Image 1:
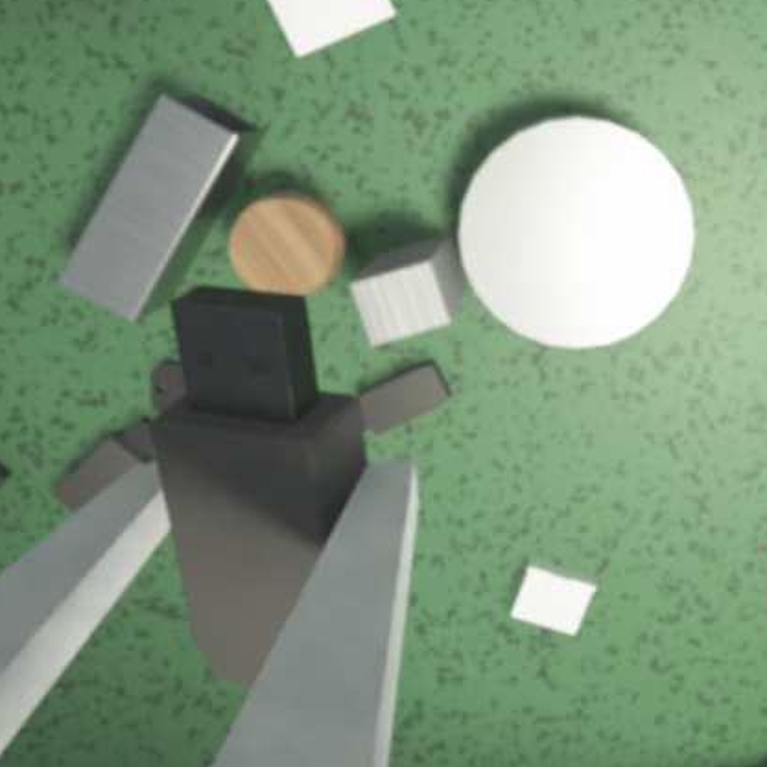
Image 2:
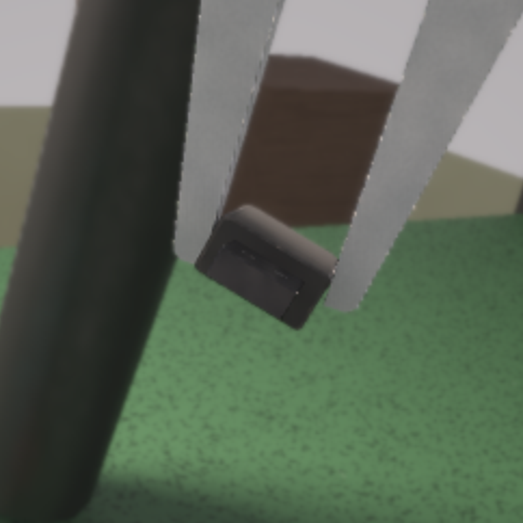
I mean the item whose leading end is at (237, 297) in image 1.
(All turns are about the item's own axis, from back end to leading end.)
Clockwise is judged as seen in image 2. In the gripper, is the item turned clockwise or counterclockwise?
Clockwise
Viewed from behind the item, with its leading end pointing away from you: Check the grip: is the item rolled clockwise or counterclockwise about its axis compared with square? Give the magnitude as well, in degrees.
Counterclockwise, 13 degrees
